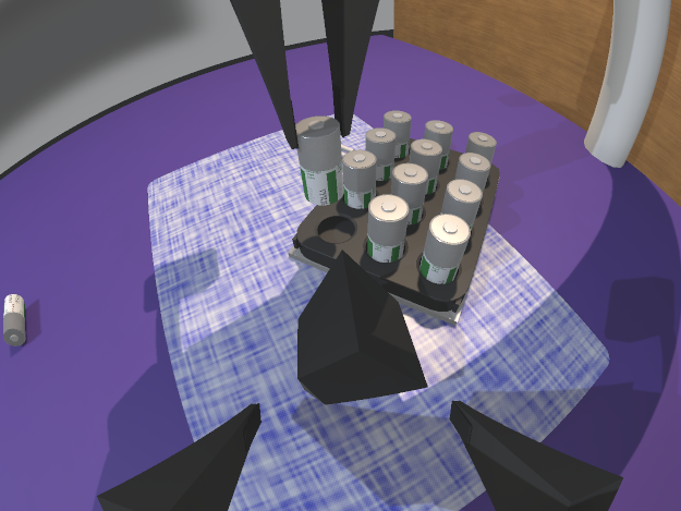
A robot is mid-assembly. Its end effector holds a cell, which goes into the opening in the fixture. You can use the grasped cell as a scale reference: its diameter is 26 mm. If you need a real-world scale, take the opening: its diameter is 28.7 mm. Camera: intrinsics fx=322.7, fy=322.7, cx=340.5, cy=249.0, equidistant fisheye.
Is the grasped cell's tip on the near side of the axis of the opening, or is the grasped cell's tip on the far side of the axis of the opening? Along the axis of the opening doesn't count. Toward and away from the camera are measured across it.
near side
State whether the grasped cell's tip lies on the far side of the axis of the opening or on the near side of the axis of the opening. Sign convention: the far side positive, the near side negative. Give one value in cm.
-0.5
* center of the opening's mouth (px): [336, 227]
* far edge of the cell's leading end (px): [323, 180]
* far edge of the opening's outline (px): [334, 214]
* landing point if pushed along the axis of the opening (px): [328, 233]
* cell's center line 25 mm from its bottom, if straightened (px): [320, 161]
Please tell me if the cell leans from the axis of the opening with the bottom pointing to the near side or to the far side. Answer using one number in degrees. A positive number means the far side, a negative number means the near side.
0.9
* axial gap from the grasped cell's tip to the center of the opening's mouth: 3.9 cm
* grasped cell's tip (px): [324, 192]
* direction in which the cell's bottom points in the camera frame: [0.05, 0.63, 0.78]
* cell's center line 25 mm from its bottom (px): [320, 161]
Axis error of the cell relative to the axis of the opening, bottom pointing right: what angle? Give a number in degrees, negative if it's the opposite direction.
0.1
